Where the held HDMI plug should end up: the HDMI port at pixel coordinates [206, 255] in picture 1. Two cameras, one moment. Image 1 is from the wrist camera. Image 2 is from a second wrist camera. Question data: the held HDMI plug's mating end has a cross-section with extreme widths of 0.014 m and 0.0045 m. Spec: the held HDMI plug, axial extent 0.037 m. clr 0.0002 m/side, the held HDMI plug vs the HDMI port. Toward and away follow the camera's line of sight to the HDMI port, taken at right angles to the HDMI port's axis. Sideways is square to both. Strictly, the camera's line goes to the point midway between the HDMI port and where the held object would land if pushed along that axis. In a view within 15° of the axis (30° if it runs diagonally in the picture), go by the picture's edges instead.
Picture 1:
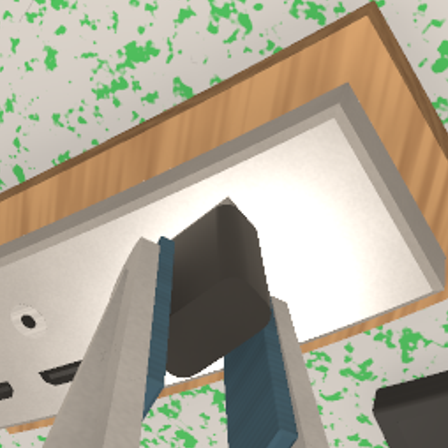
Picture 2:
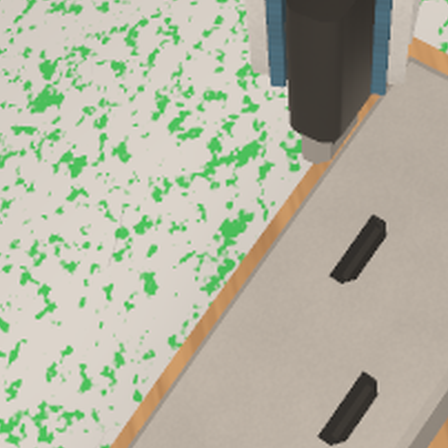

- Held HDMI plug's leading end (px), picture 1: (205, 228)
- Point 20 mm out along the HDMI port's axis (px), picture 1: (174, 306)
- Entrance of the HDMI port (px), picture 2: (361, 251)
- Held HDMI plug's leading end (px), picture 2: (333, 136)
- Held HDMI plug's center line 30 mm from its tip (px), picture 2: (334, 16)
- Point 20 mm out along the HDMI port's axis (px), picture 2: (335, 212)
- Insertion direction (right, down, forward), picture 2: [0.18, 0.36, 0.92]
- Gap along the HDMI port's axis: 16 mm
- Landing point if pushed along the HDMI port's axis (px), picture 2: (353, 173)
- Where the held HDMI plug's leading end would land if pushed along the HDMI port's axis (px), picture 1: (229, 191)
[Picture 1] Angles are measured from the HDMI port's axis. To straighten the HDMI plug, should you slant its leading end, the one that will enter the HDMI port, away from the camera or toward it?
toward
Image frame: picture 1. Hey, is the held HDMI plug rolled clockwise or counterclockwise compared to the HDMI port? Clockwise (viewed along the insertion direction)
Counterclockwise
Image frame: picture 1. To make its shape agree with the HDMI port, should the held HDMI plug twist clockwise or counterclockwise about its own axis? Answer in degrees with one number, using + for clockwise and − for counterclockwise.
9
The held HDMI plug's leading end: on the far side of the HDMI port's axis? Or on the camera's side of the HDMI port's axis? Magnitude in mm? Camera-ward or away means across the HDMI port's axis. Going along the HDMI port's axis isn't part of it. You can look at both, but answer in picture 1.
Camera's side, 16 mm
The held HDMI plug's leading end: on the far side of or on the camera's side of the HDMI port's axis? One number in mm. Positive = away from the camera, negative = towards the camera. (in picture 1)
-16
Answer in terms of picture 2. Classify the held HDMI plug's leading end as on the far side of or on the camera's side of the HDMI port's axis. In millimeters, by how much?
Far side, 15 mm
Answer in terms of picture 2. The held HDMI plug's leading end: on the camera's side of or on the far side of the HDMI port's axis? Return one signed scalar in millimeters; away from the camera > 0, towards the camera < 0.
15
